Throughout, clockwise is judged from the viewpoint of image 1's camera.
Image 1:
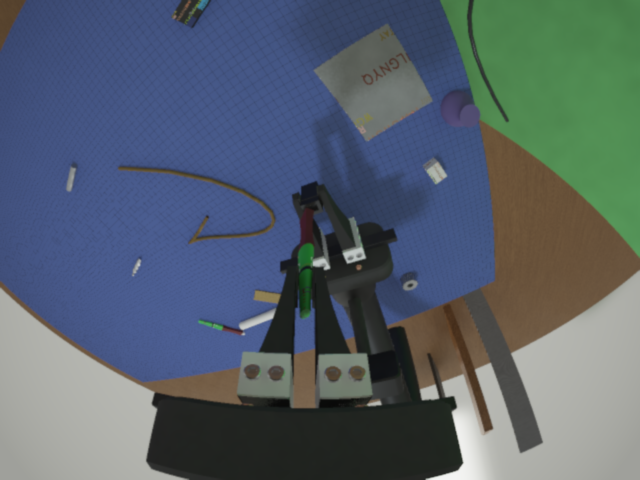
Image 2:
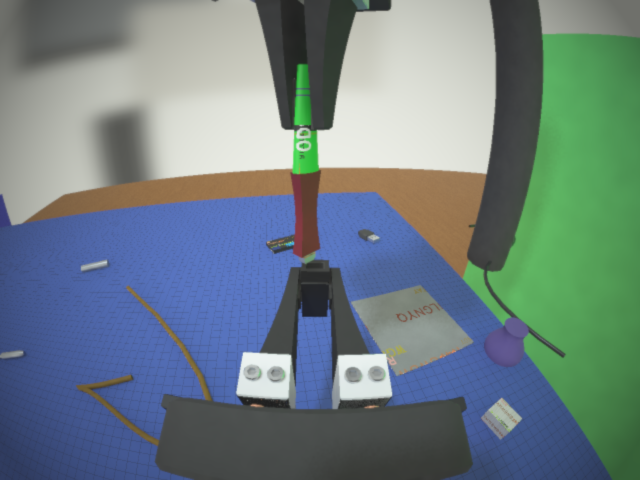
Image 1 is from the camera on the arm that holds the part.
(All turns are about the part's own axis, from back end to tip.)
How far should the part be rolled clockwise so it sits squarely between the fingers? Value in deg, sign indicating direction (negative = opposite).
-20
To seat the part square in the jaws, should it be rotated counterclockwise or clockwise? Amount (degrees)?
20° counterclockwise
